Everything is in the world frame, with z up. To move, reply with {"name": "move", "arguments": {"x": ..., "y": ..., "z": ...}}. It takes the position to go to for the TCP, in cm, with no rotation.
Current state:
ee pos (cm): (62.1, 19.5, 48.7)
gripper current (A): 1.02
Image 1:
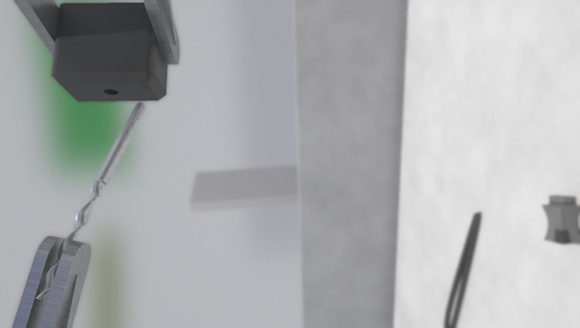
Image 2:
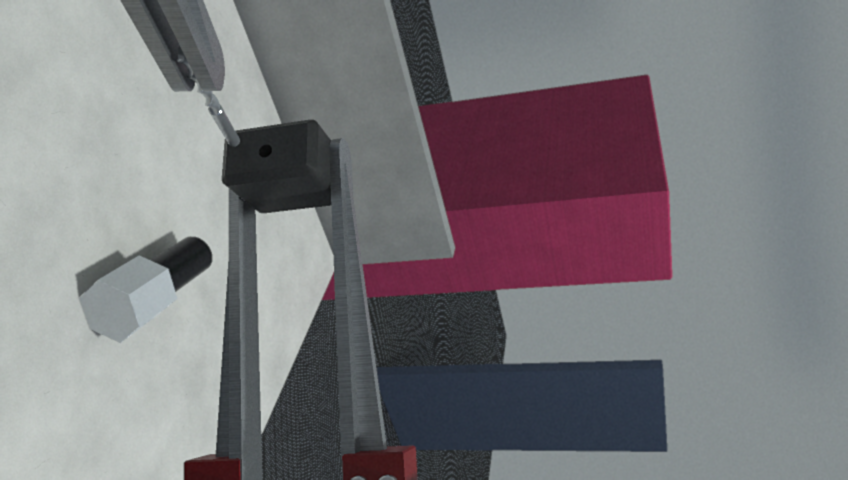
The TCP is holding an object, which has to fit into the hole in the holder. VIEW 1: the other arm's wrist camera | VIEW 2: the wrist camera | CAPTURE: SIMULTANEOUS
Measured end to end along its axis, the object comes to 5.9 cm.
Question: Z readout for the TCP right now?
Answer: 48.7 cm
